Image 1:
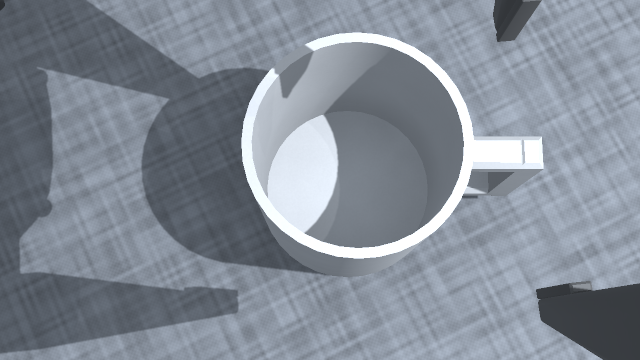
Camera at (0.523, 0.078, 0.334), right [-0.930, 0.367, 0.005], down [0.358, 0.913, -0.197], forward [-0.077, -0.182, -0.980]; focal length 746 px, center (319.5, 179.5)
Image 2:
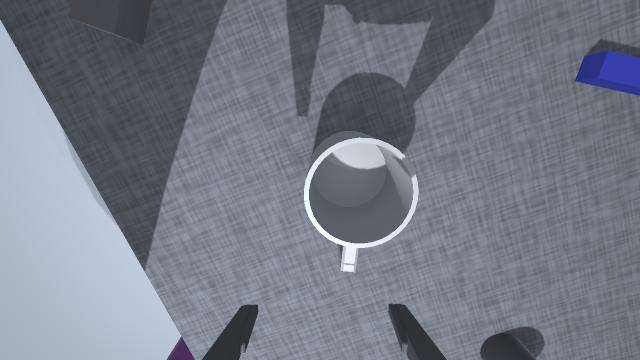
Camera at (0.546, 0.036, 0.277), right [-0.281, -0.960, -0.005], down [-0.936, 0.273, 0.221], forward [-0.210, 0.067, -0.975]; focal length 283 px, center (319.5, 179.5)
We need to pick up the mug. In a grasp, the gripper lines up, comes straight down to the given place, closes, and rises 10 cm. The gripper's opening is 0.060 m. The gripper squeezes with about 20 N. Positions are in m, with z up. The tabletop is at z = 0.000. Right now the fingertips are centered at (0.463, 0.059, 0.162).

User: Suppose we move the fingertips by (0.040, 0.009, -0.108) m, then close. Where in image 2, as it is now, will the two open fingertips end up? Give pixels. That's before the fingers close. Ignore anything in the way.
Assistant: (260, 180) and (335, 179)

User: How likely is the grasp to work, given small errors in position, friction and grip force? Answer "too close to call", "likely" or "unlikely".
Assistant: likely
